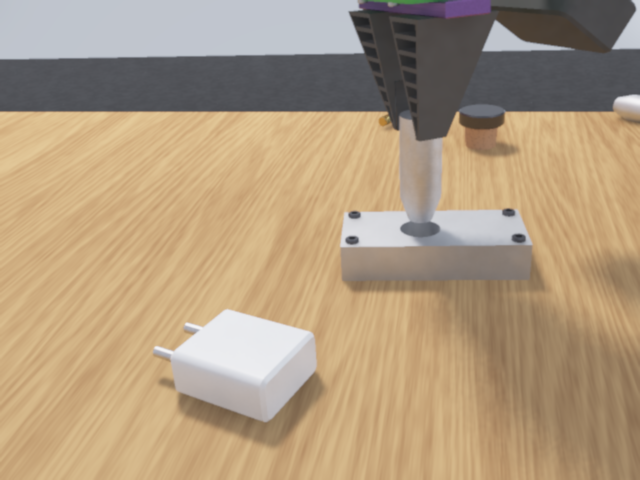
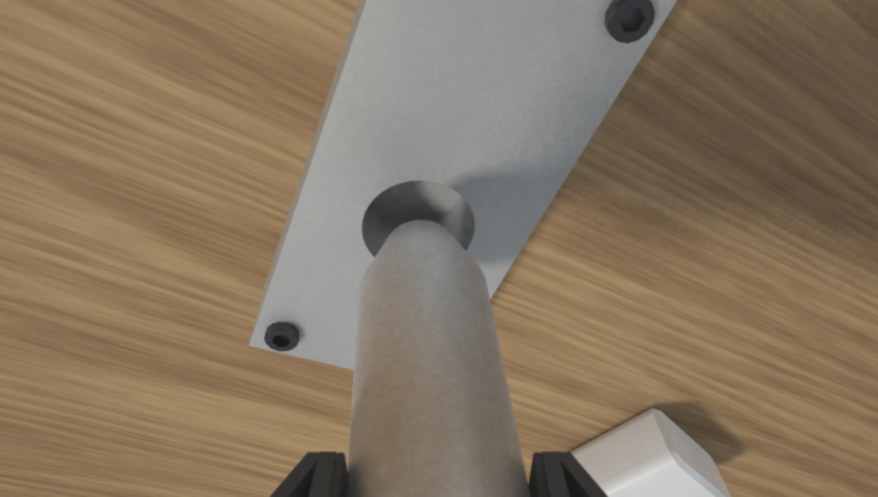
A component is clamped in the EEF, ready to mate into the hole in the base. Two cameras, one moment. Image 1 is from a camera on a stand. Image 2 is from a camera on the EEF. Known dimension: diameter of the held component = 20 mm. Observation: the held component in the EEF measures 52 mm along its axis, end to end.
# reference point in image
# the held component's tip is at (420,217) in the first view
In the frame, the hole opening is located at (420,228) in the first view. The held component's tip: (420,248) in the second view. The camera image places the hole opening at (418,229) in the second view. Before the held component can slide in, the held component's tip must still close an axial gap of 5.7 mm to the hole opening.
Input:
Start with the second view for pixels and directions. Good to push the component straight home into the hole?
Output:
Yes. It's lined up and straight, so guide it straight in.

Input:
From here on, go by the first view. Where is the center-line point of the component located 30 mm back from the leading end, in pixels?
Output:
(420,160)

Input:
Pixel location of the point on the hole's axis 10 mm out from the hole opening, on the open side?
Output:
(420,210)

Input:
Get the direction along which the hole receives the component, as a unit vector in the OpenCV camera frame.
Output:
[0.05, 0.90, 0.44]

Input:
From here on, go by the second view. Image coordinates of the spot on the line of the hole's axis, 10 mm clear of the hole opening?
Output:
(421,264)

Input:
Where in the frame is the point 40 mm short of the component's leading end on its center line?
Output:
(434,453)

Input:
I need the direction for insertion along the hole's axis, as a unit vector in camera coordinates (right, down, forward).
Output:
[-0.07, -0.60, 0.80]

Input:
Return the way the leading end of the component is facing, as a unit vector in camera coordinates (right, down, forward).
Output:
[-0.07, -0.60, 0.80]

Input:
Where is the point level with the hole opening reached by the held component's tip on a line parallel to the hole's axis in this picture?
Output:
(418,229)

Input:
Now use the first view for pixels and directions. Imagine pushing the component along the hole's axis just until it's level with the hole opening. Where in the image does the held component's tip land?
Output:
(420,228)
